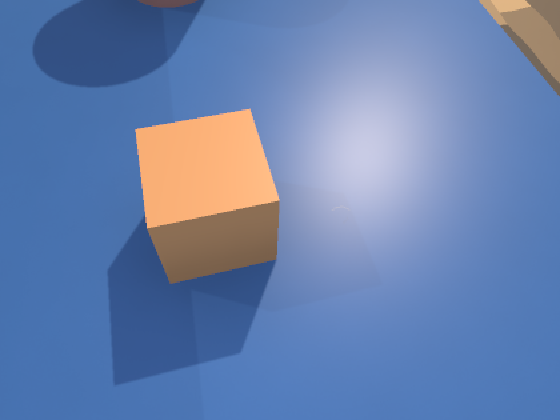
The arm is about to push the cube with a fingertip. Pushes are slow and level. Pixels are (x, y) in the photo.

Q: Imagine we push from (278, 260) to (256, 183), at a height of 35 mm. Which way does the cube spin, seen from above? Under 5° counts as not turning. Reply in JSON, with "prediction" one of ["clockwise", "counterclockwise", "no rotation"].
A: {"prediction": "counterclockwise"}

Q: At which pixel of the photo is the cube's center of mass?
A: (209, 197)

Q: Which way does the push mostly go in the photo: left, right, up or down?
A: up
